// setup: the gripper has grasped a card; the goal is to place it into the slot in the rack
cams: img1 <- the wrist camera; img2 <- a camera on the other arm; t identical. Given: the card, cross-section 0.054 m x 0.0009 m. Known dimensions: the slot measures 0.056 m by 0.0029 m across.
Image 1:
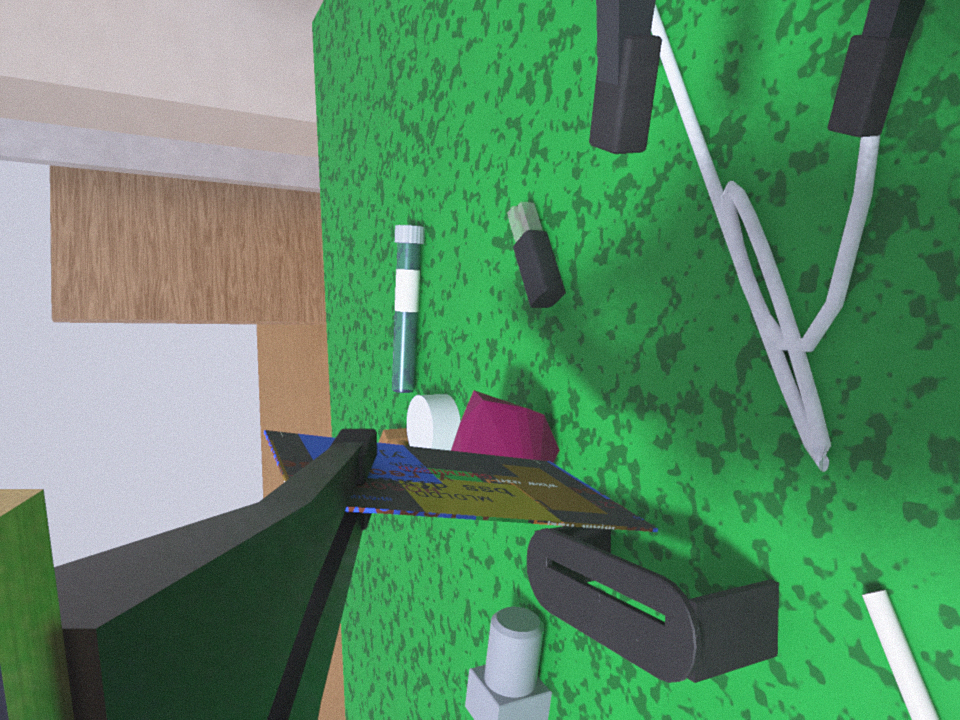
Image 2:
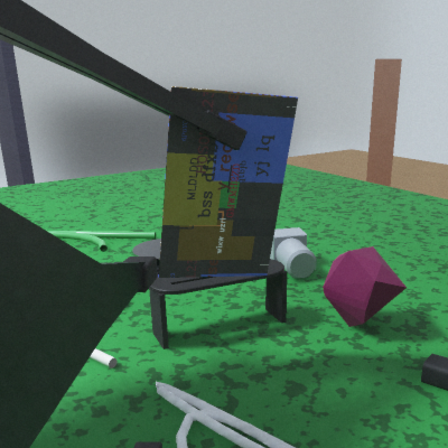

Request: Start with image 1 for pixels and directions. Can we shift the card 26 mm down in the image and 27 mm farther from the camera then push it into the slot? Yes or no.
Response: No. Tilt the card's tail end 11 degrees down in the image, pivoting on its tip. Twist it 8 degrees counterclockwise, as seen from its tail end. Then make that move, and slide it straight in.
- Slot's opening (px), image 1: (598, 588)
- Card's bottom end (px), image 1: (597, 492)
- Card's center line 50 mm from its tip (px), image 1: (427, 476)
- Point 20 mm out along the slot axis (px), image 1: (544, 599)
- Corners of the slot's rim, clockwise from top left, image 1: (546, 557), (664, 615), (664, 626), (546, 566)
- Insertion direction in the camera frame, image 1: [0.87, -0.01, 0.49]
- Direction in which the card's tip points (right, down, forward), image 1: [0.90, 0.15, 0.41]
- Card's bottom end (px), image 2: (214, 276)
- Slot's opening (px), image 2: (219, 275)
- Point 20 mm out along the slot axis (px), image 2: (218, 240)
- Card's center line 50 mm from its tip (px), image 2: (226, 177)
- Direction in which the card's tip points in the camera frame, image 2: [-0.13, 0.87, 0.48]
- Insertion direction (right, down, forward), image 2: [0.02, 0.93, 0.38]
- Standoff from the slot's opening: 14 mm
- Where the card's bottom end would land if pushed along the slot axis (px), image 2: (215, 302)
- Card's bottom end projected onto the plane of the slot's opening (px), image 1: (636, 487)
